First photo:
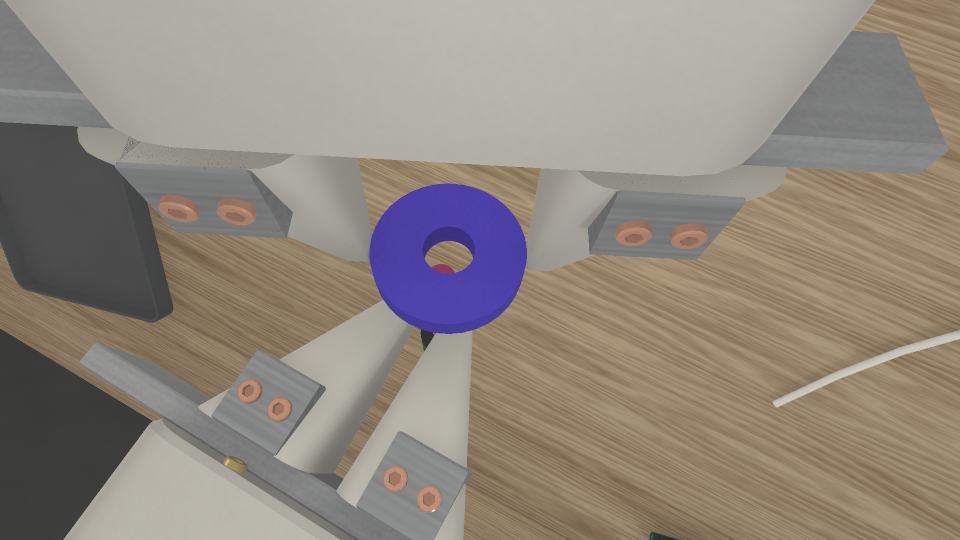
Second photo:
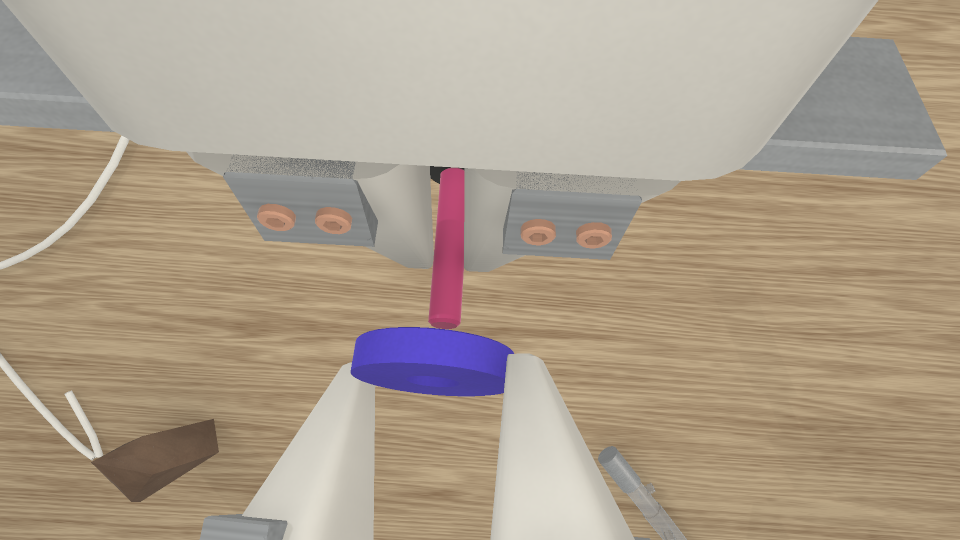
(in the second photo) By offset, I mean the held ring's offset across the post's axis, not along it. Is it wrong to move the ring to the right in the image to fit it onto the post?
No
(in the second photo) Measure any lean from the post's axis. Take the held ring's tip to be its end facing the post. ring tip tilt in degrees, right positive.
2
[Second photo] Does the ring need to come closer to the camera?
Yes.
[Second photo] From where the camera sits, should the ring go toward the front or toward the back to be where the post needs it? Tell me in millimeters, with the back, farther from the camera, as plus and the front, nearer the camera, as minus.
-1.8 mm
